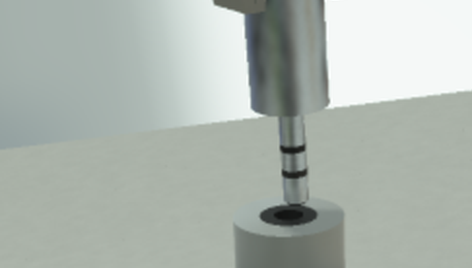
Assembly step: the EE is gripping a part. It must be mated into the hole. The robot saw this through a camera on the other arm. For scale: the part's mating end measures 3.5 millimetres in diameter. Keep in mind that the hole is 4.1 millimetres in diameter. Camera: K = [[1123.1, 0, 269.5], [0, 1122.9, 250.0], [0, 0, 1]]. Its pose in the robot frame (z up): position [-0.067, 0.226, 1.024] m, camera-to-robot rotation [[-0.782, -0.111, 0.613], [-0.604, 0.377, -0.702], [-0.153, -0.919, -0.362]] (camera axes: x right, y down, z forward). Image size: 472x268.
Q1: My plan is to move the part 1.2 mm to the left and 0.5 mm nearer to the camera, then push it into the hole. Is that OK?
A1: Yes. It's already straight, so go ahead.

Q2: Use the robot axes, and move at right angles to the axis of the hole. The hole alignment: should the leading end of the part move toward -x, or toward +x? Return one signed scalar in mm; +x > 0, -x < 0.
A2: 0.6

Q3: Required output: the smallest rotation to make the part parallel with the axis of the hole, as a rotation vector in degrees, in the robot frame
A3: [2, -1, 0]

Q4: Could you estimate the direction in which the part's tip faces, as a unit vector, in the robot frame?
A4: [0.09, 0.01, -1.00]

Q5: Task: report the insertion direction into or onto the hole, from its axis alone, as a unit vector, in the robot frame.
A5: [0.11, 0.05, -0.99]

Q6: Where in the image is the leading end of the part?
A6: (296, 202)

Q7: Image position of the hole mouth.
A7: (288, 215)

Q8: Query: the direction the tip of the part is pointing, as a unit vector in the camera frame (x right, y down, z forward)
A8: [0.07, 0.91, 0.41]

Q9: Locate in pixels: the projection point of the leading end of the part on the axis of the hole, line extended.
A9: (288, 204)

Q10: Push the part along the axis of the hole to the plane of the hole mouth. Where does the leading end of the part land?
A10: (297, 213)

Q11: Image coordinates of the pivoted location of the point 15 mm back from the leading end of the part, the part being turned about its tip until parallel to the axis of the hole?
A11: (293, 96)

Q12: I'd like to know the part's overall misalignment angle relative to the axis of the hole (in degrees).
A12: 2
